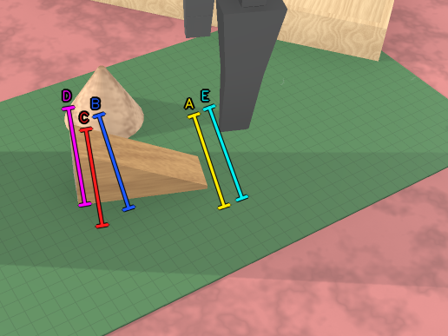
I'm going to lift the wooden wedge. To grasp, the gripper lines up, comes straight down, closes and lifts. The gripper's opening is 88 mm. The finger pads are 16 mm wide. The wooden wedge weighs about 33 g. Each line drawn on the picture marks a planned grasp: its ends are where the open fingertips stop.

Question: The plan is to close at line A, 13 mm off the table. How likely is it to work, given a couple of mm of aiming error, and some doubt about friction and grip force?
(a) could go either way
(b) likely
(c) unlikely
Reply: c
